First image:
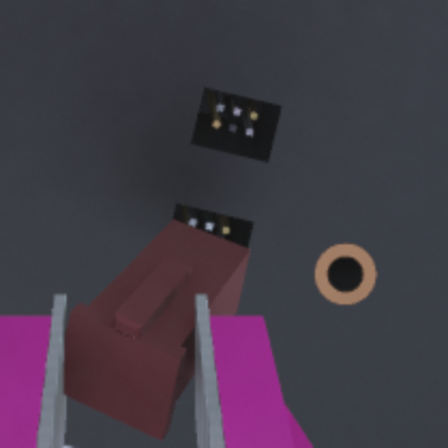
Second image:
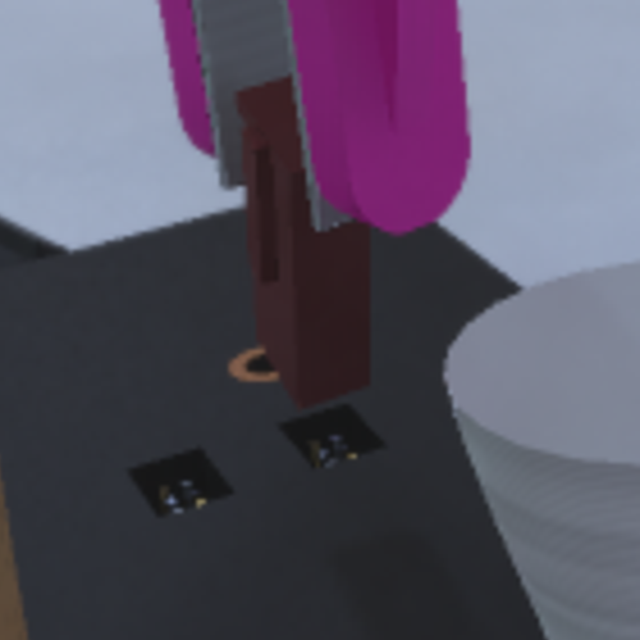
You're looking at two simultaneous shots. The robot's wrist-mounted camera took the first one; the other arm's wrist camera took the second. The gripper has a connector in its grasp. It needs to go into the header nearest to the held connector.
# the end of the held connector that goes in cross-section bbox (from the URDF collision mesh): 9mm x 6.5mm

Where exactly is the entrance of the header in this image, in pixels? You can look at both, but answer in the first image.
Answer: (208, 241)

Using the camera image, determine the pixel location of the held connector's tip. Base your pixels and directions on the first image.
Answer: (205, 263)

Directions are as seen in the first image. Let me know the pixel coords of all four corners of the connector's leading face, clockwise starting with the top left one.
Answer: (174, 218), (251, 248), (237, 308), (161, 276)

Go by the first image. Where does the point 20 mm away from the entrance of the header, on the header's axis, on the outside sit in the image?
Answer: (222, 340)

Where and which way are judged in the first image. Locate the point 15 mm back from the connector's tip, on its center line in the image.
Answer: (161, 317)

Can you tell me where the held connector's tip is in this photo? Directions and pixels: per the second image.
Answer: (312, 364)

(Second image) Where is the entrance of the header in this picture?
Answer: (331, 435)

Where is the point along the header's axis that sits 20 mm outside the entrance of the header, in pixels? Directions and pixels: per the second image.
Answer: (301, 224)

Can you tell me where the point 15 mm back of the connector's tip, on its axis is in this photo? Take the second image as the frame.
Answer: (308, 237)

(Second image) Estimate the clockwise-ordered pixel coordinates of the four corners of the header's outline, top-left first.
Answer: (276, 424), (347, 403), (388, 446), (314, 469)

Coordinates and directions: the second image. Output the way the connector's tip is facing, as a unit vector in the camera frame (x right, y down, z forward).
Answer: [0.01, 0.76, 0.65]

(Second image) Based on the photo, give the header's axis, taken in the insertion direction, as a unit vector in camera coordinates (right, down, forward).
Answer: [0.12, 0.93, 0.35]

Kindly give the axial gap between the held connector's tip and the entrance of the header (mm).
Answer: 8 mm

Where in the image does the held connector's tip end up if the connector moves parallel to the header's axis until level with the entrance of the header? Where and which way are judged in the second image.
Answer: (324, 444)

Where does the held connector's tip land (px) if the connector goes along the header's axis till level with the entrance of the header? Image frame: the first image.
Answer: (201, 229)

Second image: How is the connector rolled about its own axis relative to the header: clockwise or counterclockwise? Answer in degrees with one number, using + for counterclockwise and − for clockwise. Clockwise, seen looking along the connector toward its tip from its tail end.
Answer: 1.1

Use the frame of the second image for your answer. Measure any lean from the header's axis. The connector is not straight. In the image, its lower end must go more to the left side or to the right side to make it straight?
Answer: right

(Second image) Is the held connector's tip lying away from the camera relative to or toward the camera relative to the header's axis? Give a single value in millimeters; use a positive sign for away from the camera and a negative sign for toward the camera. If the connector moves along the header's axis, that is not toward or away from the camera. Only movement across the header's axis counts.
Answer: -1

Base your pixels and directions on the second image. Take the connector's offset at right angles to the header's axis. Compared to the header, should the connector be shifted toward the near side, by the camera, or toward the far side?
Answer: Toward the far side, 1 mm.

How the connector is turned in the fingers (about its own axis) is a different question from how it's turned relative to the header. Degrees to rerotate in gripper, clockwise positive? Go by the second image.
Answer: -13.8°

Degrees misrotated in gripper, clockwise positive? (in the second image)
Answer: +13.8°

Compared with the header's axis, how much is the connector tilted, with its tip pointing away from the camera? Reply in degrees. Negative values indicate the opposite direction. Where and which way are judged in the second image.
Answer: 21.0

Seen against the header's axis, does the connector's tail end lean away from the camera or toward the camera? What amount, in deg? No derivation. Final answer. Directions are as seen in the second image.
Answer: toward, 21.0°

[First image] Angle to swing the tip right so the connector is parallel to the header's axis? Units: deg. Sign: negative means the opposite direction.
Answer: -19.0
